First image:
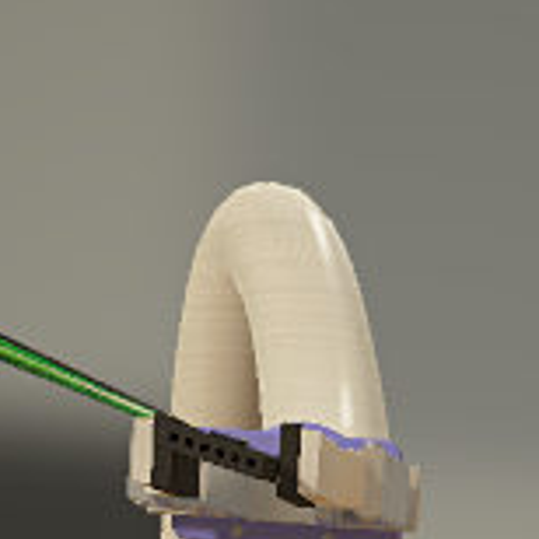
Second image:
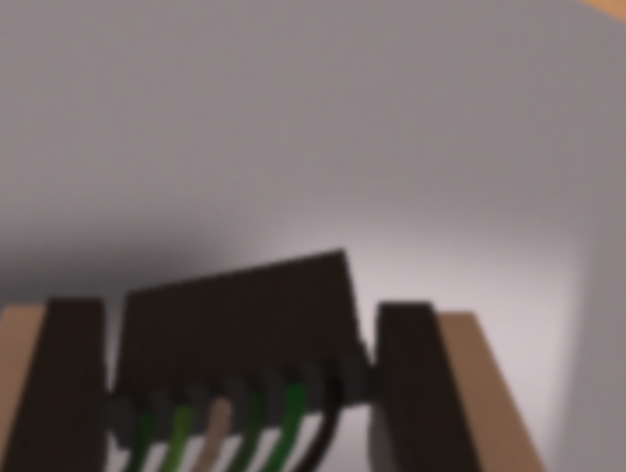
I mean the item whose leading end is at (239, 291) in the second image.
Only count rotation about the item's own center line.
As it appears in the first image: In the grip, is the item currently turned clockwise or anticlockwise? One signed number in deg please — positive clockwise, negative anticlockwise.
14
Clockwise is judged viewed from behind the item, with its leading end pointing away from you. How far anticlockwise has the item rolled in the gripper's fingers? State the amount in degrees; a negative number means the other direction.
14
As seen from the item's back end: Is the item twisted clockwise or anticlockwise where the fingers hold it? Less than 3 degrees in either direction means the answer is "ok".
anticlockwise
